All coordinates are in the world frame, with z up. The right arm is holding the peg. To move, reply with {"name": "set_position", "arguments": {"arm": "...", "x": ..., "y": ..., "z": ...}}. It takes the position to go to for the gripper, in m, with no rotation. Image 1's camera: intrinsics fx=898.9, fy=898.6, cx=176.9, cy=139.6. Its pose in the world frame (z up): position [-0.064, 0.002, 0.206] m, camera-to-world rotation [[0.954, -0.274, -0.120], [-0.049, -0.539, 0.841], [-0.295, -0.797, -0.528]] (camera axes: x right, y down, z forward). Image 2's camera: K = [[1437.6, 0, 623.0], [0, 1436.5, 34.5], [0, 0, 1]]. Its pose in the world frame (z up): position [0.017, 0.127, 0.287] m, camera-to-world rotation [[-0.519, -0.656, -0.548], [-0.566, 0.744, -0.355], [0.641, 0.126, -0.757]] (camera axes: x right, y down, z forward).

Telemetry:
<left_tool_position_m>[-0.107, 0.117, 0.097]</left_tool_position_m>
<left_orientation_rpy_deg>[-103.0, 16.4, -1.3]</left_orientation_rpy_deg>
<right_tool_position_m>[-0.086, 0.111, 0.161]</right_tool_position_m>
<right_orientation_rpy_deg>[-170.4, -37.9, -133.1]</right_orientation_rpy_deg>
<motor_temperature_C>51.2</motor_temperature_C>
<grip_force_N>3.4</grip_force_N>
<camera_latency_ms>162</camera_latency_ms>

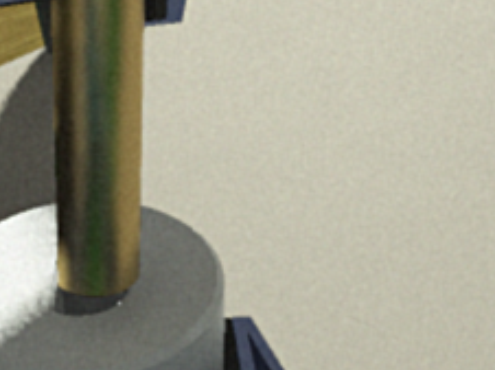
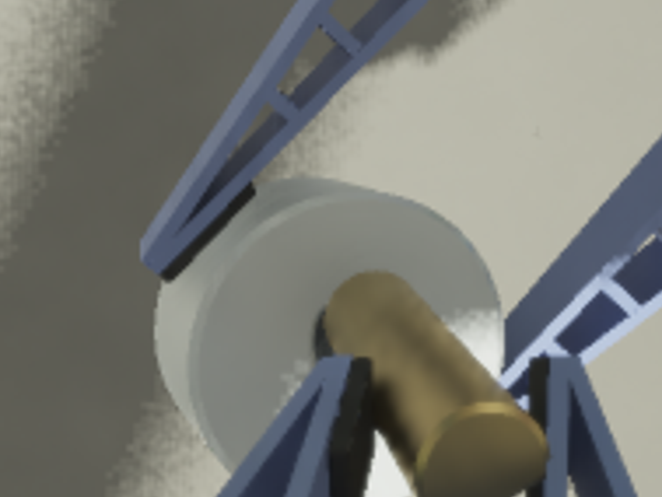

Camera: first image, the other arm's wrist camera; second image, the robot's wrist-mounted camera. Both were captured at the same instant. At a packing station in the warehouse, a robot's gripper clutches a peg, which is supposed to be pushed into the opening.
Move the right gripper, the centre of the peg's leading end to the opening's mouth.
{"name": "set_position", "arguments": {"arm": "right", "x": -0.089, "y": 0.114, "z": 0.158}}
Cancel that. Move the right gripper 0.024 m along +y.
{"name": "set_position", "arguments": {"arm": "right", "x": -0.086, "y": 0.135, "z": 0.161}}
